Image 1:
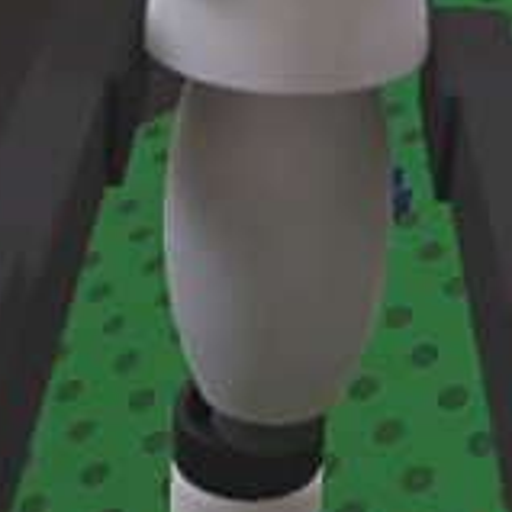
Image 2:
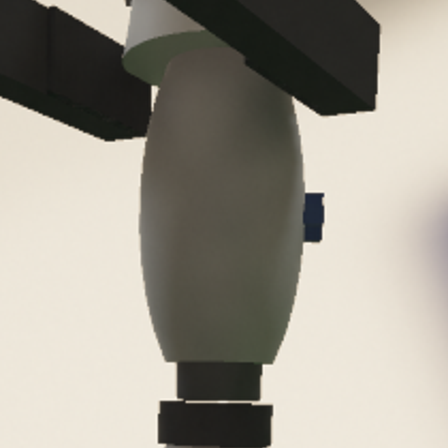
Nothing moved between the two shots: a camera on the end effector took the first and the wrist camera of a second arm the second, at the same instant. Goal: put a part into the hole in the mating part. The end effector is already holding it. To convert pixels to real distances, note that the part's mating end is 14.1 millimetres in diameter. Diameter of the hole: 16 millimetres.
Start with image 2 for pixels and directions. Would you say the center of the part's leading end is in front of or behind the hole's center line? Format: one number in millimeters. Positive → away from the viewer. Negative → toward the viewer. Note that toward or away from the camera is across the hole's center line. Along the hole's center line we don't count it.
-4
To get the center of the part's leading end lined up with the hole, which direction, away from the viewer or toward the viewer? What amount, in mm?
4 mm away
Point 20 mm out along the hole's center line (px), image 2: (219, 279)
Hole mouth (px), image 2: (215, 402)
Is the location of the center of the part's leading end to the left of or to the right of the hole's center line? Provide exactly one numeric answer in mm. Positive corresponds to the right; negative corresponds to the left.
0
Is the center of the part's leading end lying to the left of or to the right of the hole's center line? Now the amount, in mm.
0 mm
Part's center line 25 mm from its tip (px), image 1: (277, 244)
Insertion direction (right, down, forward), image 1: [-0.06, 0.93, 0.35]
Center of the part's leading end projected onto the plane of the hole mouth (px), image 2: (218, 402)
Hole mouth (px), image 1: (250, 405)
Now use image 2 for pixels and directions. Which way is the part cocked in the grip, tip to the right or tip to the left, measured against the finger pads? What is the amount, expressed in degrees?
0°
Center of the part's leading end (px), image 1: (269, 422)
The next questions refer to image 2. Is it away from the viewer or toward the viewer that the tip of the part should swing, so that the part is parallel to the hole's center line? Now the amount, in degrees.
1° toward
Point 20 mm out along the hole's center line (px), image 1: (256, 265)
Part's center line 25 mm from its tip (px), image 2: (221, 242)
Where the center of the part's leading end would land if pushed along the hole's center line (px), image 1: (269, 424)
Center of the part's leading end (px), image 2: (218, 400)
